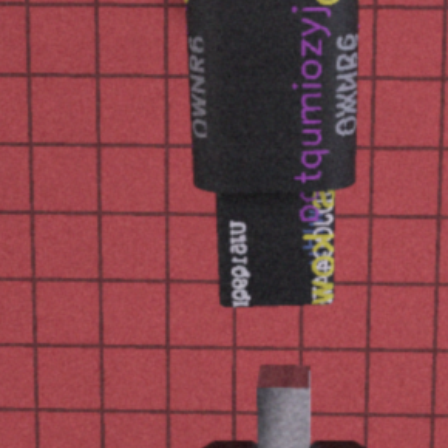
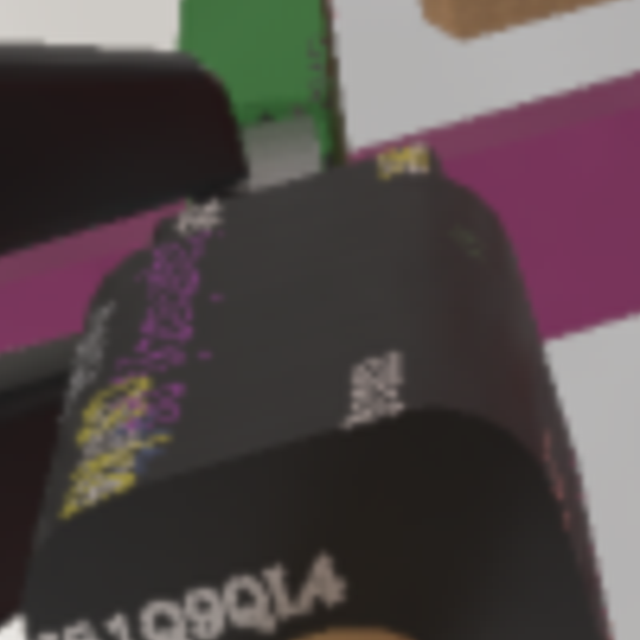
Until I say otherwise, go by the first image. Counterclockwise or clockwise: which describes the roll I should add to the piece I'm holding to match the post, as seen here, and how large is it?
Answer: Clockwise, 6°.
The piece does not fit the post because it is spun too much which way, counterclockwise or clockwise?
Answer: counterclockwise
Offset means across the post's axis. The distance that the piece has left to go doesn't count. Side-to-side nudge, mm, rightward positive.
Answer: 1.1 mm
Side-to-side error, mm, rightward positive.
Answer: -1.1 mm
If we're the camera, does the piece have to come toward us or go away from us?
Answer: toward us
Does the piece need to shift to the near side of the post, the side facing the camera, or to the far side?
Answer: near
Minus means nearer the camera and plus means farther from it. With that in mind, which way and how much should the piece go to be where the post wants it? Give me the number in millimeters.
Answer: -3.4 mm
